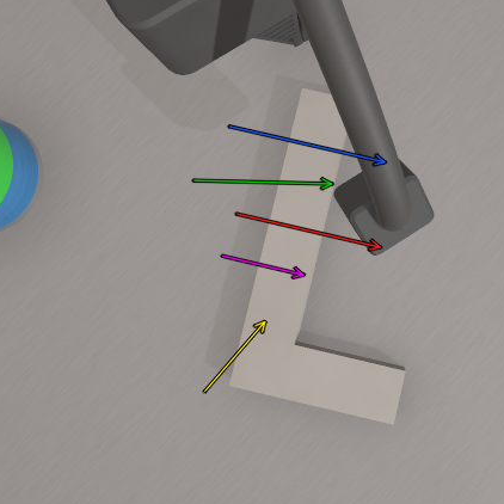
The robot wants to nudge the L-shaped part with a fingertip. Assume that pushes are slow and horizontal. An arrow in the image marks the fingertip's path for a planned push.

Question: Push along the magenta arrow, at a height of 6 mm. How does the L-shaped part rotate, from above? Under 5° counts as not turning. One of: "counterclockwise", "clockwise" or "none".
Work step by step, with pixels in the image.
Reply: The push goes from [222, 255] to [303, 274].
In the image, it goes mostly right.
The center of mass is at [307, 277].
The push's line passes through the center of mass.
Pushing right, through the center of mass, slides it with almost no turn.
Answer: none
